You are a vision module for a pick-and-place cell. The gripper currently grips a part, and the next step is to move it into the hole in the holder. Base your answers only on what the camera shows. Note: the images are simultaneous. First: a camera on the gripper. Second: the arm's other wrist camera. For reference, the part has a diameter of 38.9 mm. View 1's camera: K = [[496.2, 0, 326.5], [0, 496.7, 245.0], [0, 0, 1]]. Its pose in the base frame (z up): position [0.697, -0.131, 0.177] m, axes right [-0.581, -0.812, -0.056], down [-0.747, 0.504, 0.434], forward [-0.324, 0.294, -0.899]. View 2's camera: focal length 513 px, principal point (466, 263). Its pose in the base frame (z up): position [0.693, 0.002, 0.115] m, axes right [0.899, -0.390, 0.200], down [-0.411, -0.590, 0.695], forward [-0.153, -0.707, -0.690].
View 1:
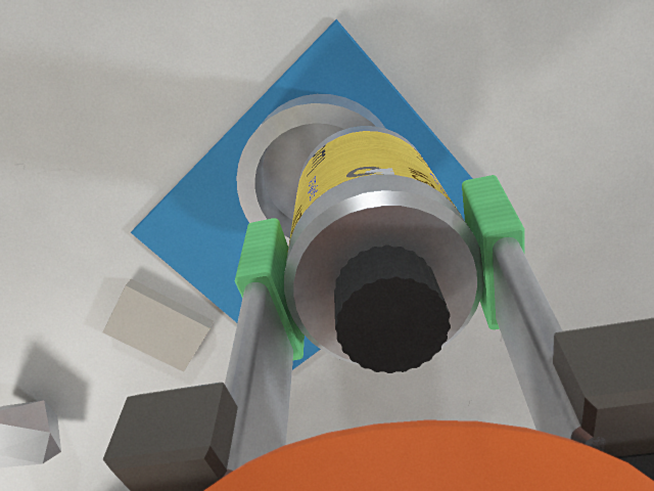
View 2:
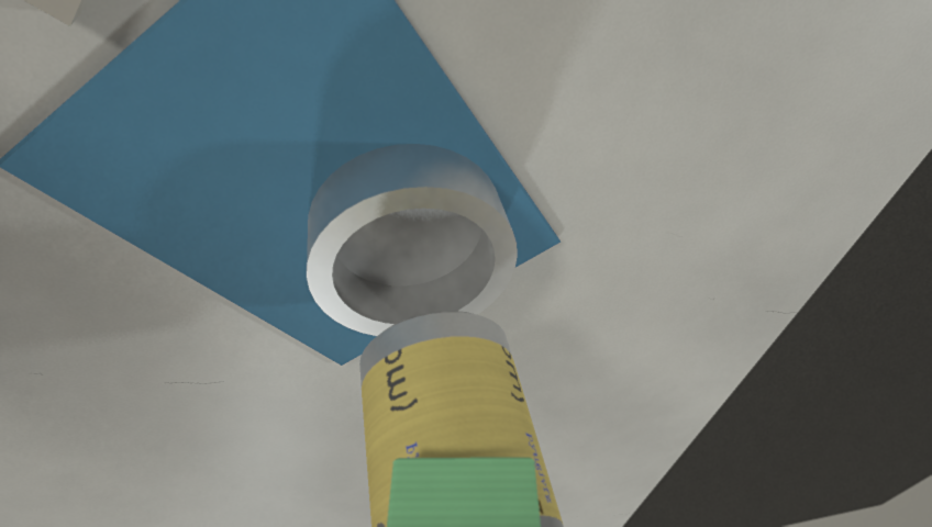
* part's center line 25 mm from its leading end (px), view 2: (450, 441)
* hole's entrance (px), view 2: (416, 272)
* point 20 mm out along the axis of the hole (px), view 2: (427, 332)
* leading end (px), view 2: (433, 350)
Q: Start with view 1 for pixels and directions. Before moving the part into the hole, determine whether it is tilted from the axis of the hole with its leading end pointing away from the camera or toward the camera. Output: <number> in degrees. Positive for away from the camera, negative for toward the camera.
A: 1
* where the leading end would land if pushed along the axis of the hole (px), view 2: (425, 308)
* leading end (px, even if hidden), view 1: (363, 189)
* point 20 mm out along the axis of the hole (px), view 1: (313, 210)
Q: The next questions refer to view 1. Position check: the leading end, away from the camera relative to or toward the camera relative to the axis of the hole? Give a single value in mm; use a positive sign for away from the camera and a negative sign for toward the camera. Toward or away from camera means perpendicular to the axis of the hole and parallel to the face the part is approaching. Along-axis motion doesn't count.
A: -6.1
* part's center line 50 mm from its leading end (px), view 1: (379, 267)
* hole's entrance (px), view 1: (318, 188)
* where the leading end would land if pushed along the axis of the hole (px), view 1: (362, 174)
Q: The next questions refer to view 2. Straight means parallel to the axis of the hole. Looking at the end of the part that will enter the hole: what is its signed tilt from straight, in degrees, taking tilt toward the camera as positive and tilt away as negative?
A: 3°
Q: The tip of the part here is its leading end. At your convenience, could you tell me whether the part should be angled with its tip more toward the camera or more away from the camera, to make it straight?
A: Away
